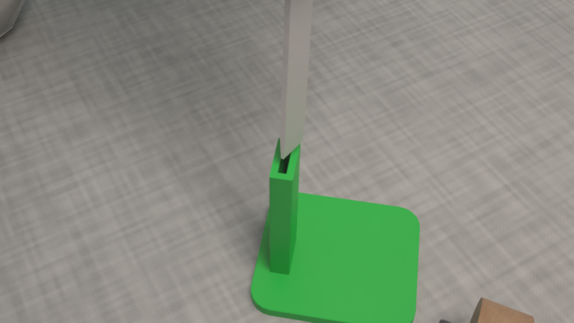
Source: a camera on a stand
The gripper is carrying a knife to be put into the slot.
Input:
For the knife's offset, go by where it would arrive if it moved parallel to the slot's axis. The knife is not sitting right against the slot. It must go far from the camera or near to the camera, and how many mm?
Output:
Near to the camera, by 1 mm.

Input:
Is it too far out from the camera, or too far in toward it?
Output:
Too far out from the camera, 1 mm.

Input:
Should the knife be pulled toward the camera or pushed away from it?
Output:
pulled

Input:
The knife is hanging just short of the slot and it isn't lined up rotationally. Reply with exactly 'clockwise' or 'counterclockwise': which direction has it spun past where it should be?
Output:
clockwise

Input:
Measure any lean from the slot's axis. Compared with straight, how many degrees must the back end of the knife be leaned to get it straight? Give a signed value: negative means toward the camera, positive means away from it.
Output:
-9°

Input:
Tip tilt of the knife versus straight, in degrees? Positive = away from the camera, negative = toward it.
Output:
-9°

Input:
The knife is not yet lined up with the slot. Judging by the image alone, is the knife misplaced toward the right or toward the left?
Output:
Toward the right

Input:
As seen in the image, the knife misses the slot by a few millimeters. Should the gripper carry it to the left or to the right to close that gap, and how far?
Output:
To the left, 2 mm
